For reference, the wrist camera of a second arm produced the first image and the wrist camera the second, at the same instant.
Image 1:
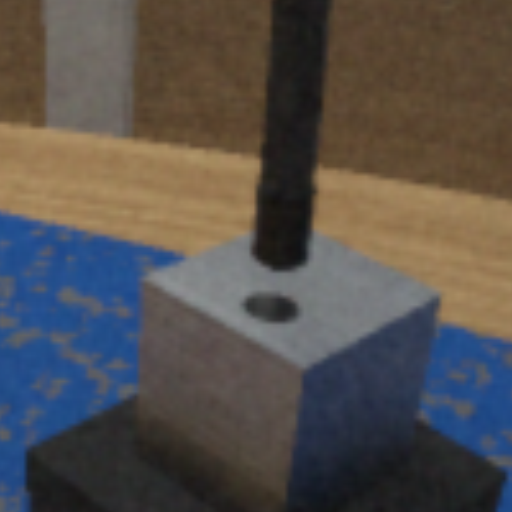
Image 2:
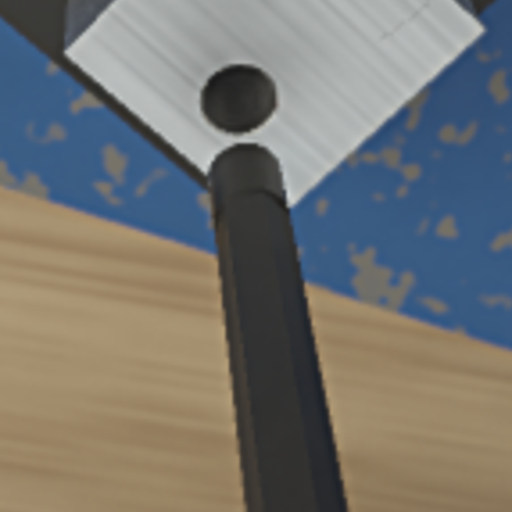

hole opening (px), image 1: (272,306)
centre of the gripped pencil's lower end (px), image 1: (279,260)
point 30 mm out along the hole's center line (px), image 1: (288,137)
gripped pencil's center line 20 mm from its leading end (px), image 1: (291,142)
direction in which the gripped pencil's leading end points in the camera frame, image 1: [0.02, 0.79, 0.61]
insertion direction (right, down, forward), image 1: [0.02, 0.79, 0.61]
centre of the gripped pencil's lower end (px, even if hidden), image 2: (244,172)
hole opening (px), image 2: (239,100)
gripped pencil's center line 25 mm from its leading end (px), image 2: (260,275)
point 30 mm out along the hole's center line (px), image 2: (257,212)
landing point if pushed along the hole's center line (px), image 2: (238,133)
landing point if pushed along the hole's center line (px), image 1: (273,321)
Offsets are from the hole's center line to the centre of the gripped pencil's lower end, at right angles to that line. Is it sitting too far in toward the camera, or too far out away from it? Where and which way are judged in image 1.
Too far in toward the camera
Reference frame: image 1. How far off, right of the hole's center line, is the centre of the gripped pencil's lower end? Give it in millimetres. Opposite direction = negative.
0.4
